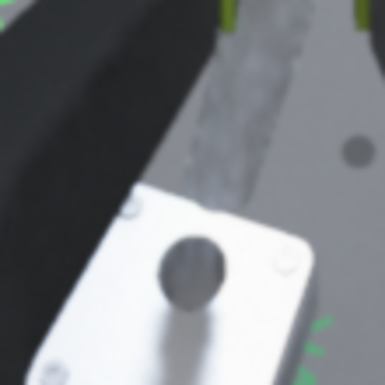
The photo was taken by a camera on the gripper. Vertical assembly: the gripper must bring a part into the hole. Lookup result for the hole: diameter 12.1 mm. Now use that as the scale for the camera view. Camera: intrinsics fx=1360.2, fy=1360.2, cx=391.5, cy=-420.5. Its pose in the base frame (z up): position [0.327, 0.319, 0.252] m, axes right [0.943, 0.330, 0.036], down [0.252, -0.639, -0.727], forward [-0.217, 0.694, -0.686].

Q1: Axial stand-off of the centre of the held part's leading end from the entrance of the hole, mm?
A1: 34.5 mm
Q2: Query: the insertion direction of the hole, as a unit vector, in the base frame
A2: [0.00, 0.00, -1.00]
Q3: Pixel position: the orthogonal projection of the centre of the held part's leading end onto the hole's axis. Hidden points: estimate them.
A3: x=178, y=190
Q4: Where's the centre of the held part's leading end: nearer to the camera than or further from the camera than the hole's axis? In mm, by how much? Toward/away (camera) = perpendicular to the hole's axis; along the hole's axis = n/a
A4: further, 0.3 mm
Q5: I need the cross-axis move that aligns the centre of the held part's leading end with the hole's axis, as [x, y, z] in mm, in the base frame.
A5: [-5.5, -4.0, 0.0]
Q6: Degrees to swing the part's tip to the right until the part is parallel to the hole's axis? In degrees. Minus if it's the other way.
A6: 10
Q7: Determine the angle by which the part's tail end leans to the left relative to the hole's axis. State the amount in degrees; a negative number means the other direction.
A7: -10
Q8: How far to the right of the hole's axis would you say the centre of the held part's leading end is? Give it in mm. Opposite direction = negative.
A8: 6.8
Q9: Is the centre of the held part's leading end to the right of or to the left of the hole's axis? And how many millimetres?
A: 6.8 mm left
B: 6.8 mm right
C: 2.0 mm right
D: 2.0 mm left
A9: B
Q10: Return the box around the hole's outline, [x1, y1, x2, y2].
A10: [158, 235, 226, 306]
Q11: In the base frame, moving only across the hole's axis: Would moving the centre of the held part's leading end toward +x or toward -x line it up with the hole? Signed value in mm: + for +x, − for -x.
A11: -5.5
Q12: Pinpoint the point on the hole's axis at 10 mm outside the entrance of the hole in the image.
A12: x=188, y=249
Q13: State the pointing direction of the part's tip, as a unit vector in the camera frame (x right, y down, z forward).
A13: [-0.21, 0.71, 0.67]
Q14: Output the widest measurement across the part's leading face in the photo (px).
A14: 72 px
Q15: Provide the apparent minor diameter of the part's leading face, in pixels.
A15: 71 px
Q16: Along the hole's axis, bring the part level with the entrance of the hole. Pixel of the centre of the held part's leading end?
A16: x=229, y=260
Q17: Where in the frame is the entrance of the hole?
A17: x=192, y=270
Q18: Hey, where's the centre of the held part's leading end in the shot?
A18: x=220, y=179
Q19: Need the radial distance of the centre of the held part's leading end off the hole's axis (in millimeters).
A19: 6.8 mm
